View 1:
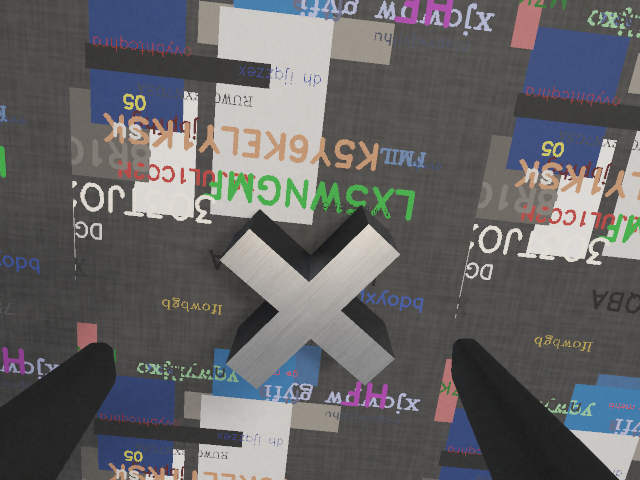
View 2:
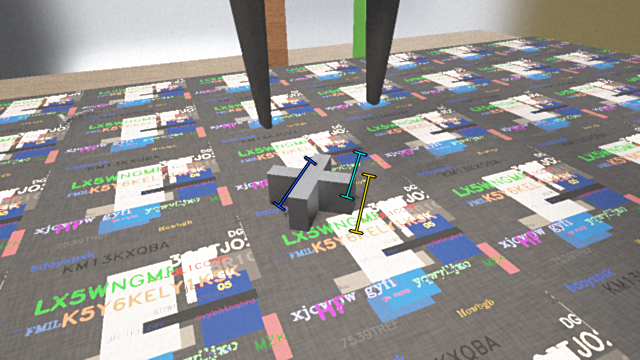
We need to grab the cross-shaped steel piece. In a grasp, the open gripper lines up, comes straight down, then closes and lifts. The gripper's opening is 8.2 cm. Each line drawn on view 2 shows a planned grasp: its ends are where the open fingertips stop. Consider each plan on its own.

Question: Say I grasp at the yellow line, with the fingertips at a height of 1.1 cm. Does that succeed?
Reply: No.

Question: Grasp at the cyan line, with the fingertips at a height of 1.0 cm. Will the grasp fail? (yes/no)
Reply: yes

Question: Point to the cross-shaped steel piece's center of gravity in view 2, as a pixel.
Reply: [311, 189]
